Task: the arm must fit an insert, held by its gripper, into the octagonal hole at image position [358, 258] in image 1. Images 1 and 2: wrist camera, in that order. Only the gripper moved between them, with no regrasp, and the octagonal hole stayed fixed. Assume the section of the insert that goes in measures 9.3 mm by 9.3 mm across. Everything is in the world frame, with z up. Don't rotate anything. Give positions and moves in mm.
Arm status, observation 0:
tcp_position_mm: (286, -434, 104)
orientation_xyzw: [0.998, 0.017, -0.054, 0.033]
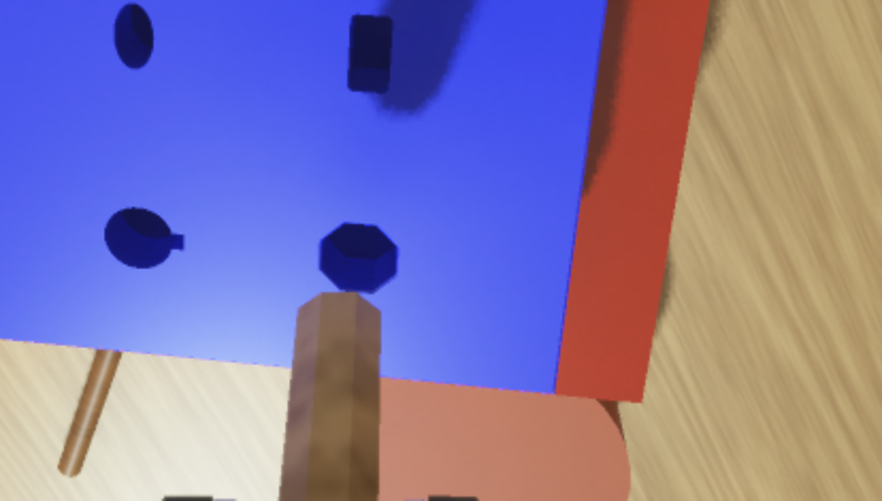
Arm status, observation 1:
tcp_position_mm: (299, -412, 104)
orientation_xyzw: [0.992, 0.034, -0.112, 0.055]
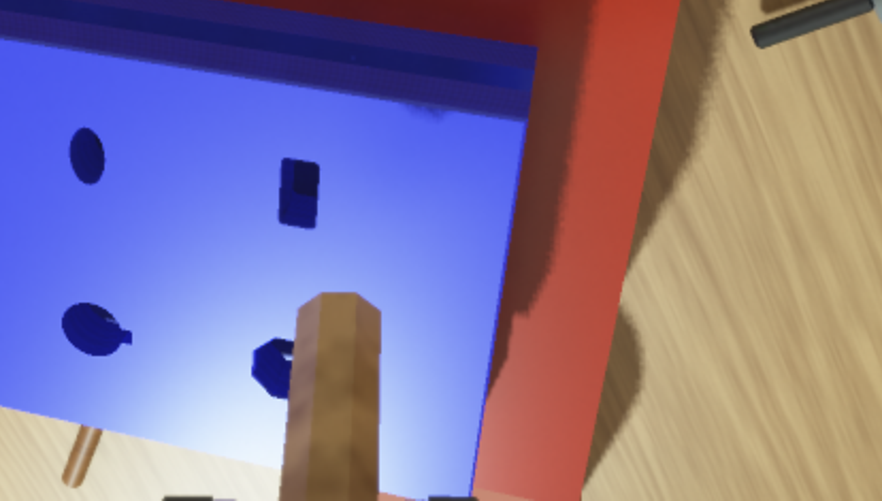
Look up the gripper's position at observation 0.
(286, -434, 104)
